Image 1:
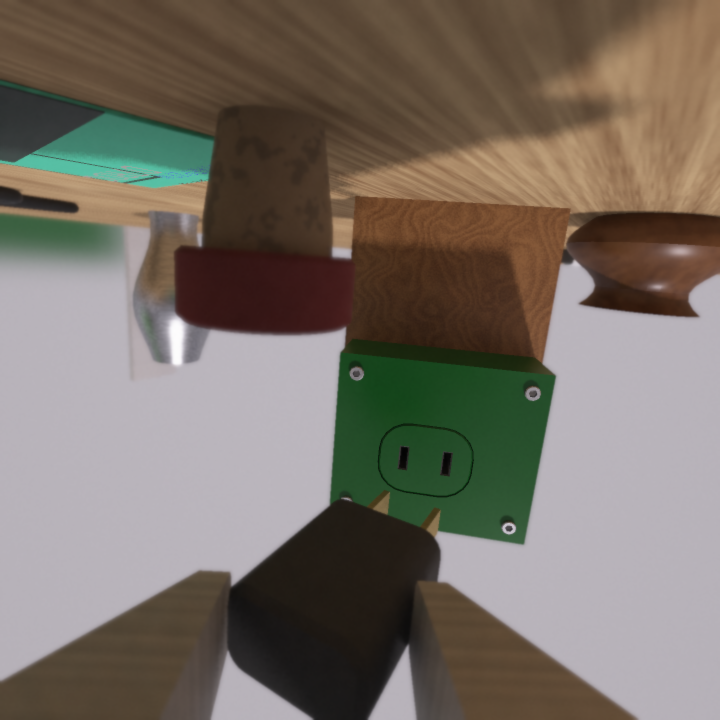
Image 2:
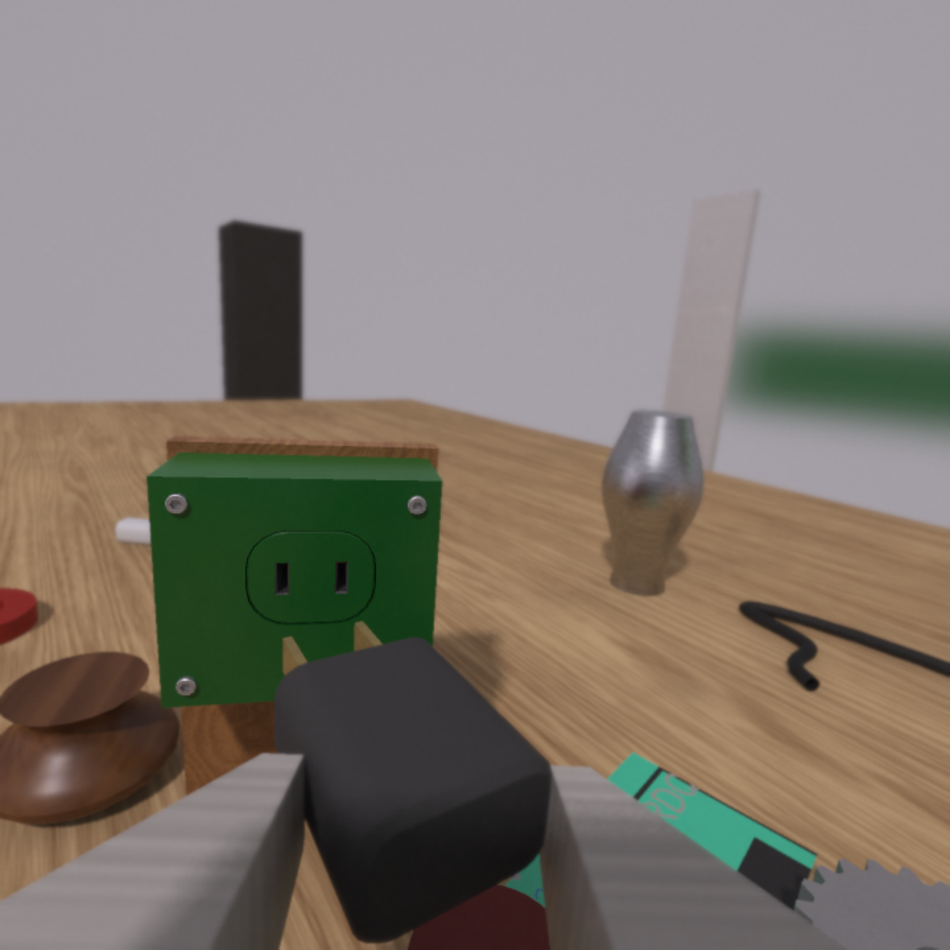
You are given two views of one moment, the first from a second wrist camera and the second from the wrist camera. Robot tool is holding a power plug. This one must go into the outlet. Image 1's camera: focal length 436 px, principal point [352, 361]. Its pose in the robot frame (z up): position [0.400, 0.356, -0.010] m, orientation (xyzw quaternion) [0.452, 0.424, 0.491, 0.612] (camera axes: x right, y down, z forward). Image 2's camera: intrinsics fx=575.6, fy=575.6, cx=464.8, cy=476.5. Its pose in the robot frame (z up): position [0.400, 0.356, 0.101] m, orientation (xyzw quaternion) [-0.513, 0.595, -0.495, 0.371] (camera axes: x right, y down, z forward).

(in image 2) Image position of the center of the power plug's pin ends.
[323, 644]

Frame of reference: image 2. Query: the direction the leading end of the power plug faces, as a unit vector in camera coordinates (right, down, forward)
[-0.53, -0.24, 0.82]

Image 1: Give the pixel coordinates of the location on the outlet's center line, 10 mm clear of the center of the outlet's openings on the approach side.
[424, 476]

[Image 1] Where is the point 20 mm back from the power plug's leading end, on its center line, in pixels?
[372, 556]

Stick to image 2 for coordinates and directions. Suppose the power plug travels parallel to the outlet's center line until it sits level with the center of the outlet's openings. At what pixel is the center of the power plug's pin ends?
[327, 578]

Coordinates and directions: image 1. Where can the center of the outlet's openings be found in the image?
[424, 461]

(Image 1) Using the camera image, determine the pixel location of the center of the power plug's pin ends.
[410, 510]

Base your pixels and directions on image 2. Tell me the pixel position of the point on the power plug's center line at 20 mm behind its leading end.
[367, 708]

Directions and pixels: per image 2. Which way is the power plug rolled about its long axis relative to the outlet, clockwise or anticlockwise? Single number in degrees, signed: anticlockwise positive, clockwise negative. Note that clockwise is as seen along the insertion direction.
0

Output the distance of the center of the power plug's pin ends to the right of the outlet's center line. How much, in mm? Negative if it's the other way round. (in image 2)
3

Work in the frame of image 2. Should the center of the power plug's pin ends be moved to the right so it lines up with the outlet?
no

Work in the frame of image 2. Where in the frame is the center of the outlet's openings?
[312, 578]

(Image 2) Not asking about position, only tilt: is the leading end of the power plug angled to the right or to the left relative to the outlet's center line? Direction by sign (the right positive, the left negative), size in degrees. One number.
-20

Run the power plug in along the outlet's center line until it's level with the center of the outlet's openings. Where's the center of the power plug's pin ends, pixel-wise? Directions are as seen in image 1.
[413, 459]

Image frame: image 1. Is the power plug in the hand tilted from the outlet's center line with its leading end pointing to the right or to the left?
right
